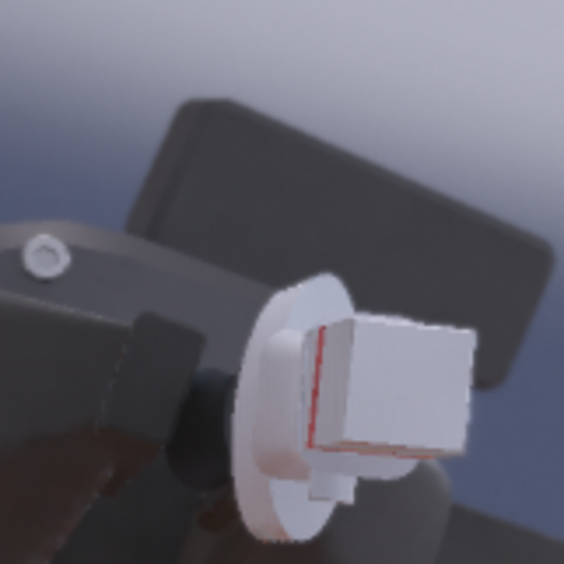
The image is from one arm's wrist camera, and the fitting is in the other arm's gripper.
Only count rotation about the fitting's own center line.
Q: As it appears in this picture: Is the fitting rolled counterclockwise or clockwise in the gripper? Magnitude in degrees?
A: 15 degrees counterclockwise

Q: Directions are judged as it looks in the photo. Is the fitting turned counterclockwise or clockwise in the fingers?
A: counterclockwise

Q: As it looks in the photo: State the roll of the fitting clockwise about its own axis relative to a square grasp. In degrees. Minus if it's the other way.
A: -15

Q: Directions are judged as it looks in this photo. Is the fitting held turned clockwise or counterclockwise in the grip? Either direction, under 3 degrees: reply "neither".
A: counterclockwise
